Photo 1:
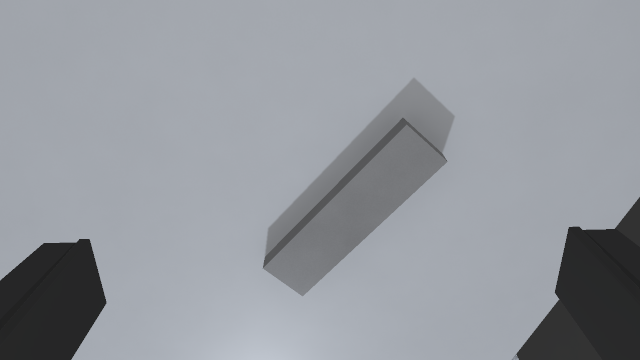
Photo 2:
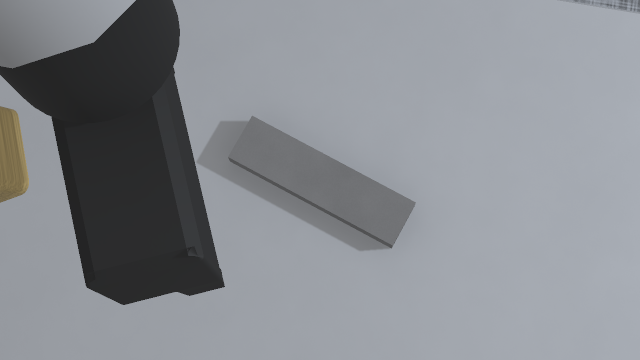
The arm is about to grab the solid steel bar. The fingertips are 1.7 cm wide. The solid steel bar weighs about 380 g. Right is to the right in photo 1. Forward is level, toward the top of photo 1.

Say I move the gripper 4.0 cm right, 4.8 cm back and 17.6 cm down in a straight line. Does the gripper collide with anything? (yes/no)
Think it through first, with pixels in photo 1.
Path of the gripper's tip: [328, 265] to [391, 161]
Height above the table: 16.5 cm to -1.1 cm
After 17.6 cm, a finger hits the table at [484, 148].
Answer: yes
